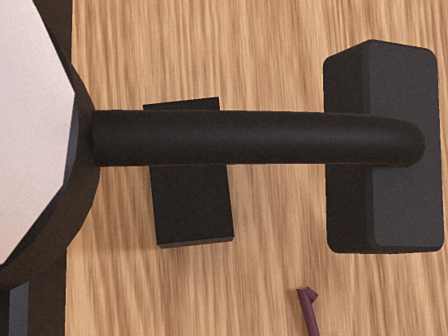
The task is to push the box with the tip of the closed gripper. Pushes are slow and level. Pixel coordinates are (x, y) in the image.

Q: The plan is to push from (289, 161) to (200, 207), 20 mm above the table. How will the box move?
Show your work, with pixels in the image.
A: In the image, it goes mostly left.
The center of mass is at (189, 175).
The push's line passes below the center of mass.
Pushing left, below the center of mass, turns it clockwise.
Answer: It slides, and turns clockwise by about 25° (seen from above).
